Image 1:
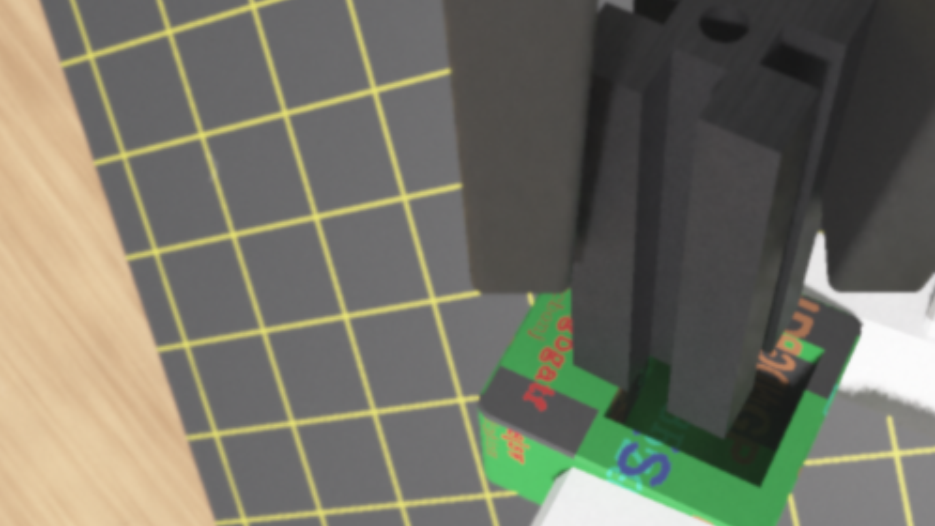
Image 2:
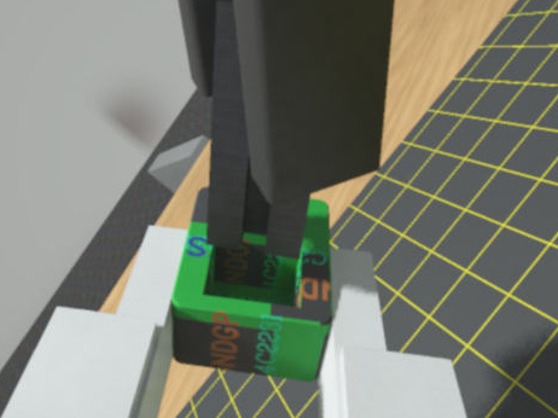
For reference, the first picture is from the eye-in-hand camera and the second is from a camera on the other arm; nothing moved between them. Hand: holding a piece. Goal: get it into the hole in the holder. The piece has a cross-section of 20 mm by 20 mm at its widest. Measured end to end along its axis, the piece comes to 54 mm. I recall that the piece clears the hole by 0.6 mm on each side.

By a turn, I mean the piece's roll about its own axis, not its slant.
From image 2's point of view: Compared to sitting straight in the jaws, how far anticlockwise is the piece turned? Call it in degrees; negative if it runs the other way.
-31
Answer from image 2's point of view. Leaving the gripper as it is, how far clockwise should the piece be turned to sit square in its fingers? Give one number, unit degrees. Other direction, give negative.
-31
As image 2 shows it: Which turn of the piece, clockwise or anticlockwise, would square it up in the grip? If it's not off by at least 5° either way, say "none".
anticlockwise
